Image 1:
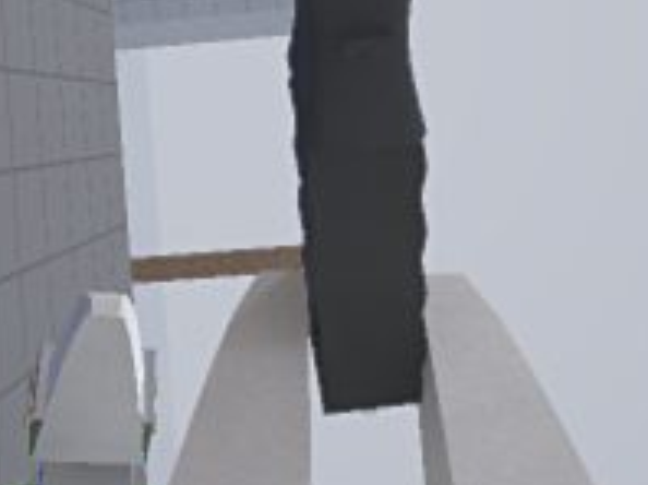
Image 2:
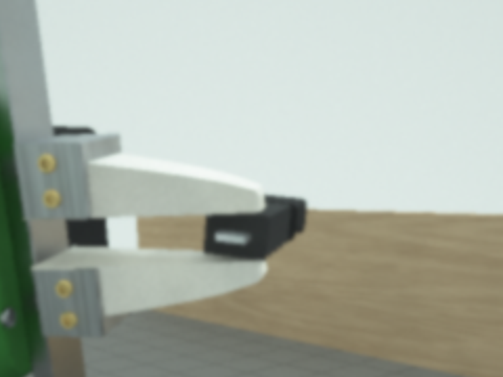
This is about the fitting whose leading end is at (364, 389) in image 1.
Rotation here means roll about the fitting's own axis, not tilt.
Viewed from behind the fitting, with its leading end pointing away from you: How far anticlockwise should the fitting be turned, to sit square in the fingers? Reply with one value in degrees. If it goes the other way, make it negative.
-7

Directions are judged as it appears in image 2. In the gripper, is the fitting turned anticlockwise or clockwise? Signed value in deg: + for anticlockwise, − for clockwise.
-7

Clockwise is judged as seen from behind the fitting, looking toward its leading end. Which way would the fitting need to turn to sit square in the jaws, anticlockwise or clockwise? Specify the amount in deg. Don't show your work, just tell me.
clockwise, 7°

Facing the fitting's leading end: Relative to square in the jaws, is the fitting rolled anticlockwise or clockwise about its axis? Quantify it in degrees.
clockwise, 7°
